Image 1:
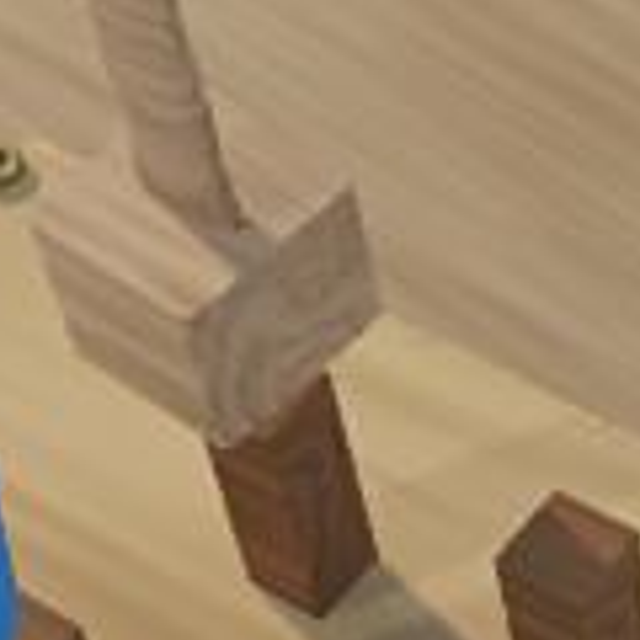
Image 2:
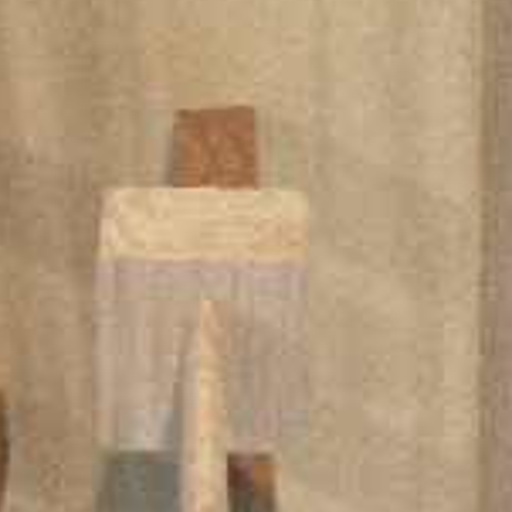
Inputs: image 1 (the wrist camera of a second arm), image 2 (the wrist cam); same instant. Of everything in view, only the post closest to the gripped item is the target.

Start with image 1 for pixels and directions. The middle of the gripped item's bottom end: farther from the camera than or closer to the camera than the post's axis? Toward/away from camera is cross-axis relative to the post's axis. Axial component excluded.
Closer

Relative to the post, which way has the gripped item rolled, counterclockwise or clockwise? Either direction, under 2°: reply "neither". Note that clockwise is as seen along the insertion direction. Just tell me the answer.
Clockwise
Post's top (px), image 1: (260, 385)
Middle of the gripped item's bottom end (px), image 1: (229, 331)
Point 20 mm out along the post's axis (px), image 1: (205, 200)
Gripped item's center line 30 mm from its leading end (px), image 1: (137, 27)
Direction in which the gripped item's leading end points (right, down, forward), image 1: [0.07, 0.64, 0.77]
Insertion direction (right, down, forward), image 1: [0.07, 0.64, 0.77]
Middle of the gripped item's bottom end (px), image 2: (205, 280)
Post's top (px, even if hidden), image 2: (219, 243)
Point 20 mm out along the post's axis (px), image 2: (220, 349)
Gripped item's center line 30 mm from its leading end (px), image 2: (204, 461)
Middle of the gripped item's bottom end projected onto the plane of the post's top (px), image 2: (205, 244)
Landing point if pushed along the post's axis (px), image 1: (249, 396)
